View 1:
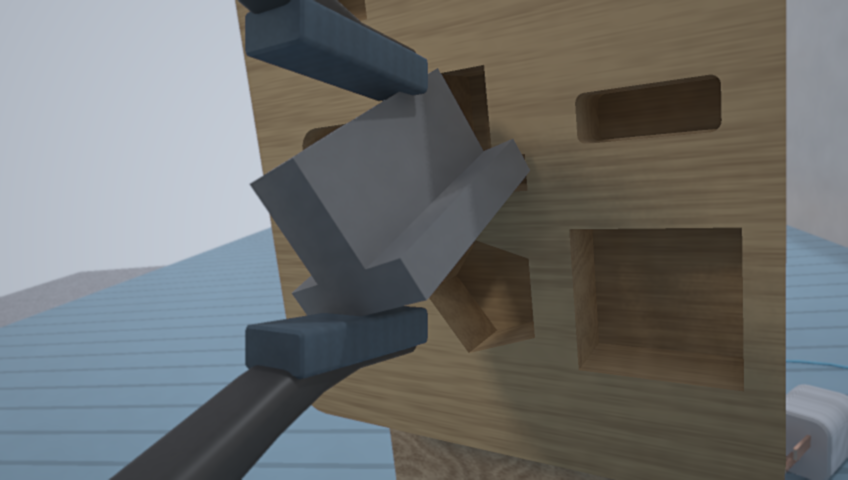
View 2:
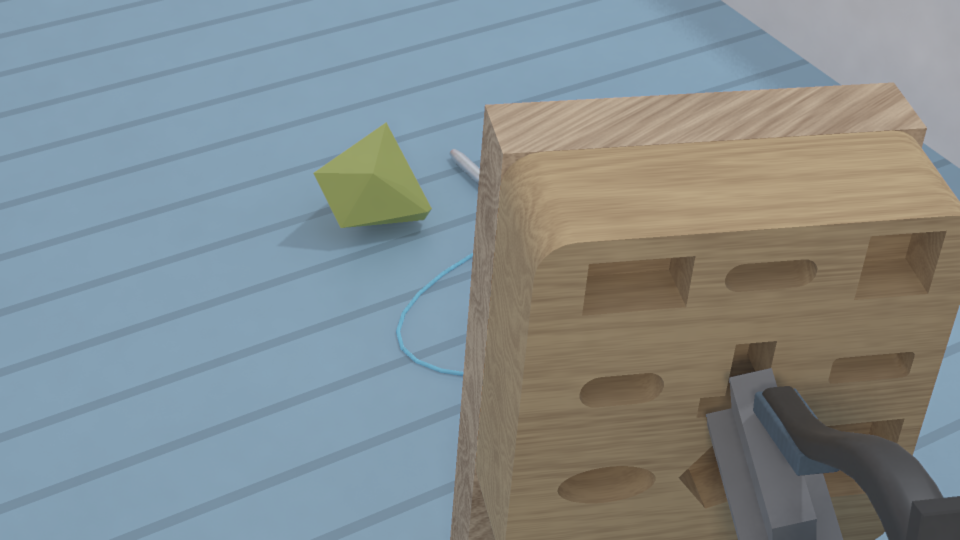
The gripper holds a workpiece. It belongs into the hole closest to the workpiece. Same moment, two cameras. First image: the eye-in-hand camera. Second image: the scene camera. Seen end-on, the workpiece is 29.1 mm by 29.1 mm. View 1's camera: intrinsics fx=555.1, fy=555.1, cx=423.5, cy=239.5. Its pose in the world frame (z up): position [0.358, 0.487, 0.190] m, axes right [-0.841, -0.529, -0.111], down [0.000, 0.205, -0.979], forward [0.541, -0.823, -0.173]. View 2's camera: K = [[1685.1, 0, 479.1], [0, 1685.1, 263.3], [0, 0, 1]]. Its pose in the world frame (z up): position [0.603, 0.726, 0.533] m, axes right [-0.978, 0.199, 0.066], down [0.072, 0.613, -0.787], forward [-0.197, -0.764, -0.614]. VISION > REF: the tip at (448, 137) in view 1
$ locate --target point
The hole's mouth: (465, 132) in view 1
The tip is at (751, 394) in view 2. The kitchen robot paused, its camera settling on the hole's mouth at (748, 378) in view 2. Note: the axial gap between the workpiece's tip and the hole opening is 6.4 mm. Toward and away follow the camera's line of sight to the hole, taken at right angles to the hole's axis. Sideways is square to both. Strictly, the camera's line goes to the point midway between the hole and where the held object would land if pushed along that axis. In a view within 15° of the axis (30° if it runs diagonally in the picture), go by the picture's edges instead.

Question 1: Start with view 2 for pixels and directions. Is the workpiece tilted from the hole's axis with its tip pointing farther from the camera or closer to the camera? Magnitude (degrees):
16.4° closer

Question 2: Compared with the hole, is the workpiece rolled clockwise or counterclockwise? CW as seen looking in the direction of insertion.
counterclockwise
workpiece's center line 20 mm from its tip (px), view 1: (405, 173)
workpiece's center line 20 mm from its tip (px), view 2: (768, 452)
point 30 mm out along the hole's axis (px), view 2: (781, 446)
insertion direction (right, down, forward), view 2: [-0.20, -0.61, 0.76]
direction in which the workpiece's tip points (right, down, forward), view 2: [-0.17, -0.83, 0.53]
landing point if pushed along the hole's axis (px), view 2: (744, 380)
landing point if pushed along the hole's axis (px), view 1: (461, 135)
